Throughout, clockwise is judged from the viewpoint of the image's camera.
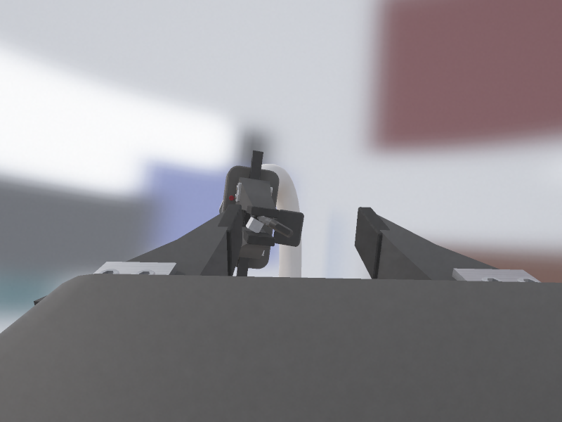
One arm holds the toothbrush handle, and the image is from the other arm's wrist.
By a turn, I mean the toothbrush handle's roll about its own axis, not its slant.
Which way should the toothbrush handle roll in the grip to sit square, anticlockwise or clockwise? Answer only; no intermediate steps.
Anticlockwise
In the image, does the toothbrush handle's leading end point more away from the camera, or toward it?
Toward
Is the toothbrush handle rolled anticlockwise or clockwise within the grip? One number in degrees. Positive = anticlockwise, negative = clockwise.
-23
